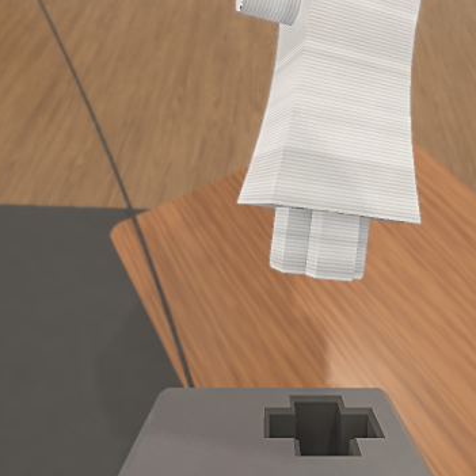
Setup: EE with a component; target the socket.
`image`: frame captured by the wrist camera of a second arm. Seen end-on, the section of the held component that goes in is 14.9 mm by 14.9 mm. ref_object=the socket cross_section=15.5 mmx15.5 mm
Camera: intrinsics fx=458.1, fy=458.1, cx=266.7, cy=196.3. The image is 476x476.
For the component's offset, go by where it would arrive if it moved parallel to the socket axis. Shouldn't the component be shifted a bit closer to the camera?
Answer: Yes
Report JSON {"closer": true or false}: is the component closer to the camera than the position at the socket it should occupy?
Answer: {"closer": false}
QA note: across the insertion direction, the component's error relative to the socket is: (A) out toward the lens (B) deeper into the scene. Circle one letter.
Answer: B
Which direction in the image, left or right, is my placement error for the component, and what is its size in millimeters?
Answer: Left, 1.0 mm
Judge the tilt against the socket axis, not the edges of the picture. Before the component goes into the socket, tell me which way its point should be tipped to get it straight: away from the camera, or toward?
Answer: Away
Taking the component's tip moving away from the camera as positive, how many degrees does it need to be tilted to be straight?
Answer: 6°
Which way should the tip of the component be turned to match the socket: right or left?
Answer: Right
